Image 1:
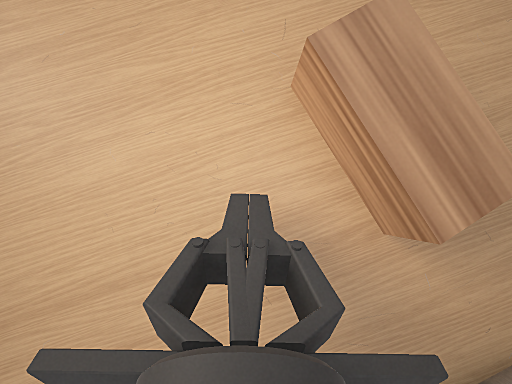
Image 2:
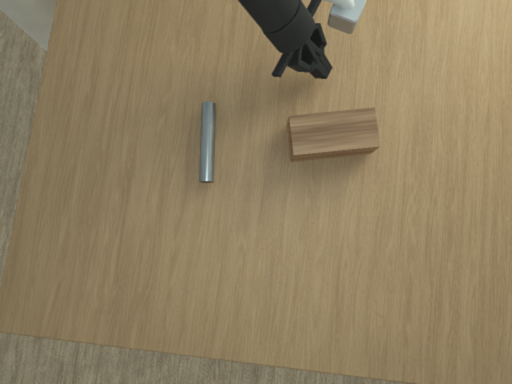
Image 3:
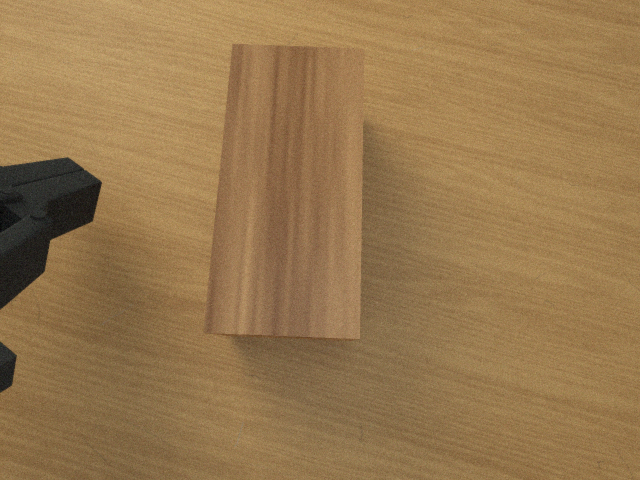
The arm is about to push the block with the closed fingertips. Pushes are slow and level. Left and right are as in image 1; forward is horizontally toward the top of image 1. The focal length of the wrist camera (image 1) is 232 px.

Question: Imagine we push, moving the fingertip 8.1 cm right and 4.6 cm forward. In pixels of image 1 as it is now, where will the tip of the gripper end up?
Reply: [384, 131]

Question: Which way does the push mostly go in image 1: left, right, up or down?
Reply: right

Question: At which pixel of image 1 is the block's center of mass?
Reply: [390, 126]

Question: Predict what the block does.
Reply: It slides along with almost no turn.

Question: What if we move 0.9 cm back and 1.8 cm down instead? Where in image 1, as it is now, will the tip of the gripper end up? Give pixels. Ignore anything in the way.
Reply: [248, 224]
